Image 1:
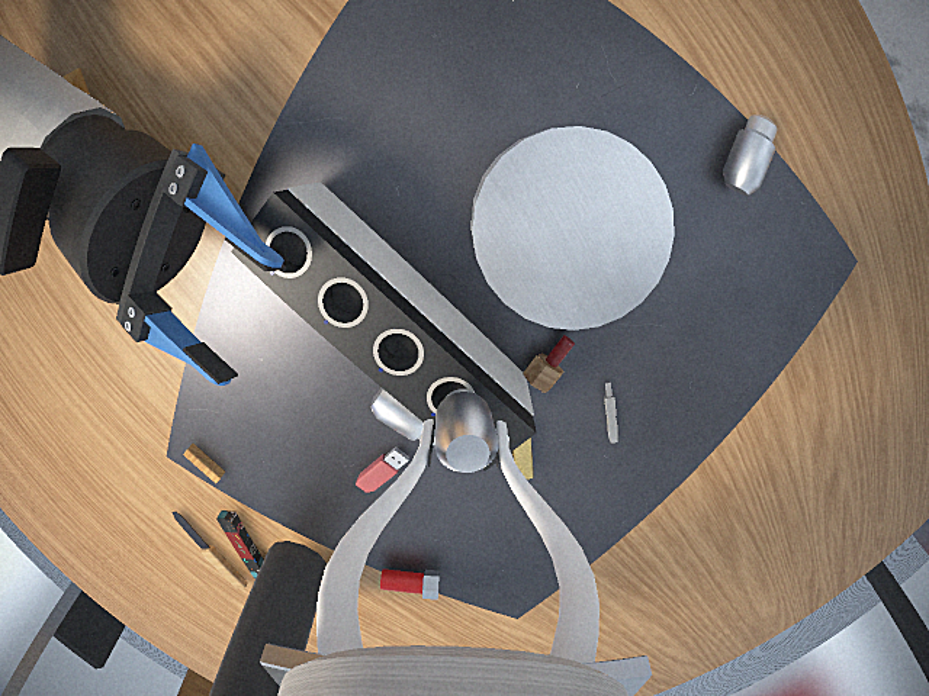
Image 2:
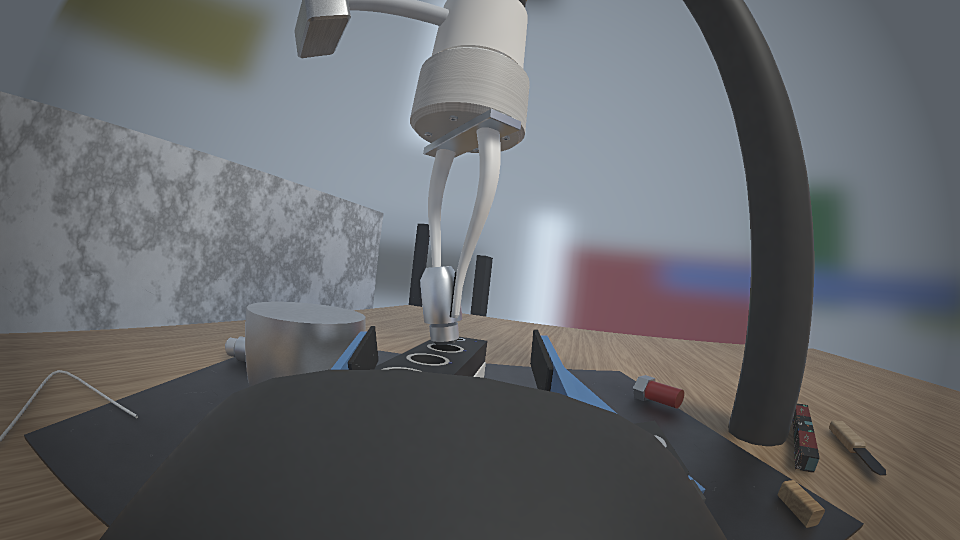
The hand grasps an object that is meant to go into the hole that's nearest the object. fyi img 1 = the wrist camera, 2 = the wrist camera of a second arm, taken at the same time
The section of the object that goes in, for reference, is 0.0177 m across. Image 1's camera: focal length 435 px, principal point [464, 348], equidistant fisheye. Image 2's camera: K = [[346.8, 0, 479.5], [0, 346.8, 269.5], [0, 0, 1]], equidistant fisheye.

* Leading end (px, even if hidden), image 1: [461, 405]
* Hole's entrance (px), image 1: [451, 398]
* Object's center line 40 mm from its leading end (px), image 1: [466, 445]
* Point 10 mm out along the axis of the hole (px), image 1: [450, 410]
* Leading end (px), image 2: [445, 342]
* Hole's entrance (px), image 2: [445, 347]
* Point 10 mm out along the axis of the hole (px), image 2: [447, 331]
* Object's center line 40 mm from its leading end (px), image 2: [439, 277]
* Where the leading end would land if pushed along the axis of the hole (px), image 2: [445, 345]
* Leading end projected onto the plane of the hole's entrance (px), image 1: [462, 403]
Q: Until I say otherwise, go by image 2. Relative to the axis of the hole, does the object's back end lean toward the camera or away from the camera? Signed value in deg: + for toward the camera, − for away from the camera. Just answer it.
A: 1
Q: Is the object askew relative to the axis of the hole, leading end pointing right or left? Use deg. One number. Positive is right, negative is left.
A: 11
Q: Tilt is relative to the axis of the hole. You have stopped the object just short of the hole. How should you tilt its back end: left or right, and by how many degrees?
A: Right, 11°
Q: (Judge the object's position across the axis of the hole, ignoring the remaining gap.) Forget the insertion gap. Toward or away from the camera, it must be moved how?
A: Toward the camera
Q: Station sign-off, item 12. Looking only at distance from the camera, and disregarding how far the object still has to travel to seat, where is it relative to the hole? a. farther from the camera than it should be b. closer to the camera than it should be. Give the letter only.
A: a
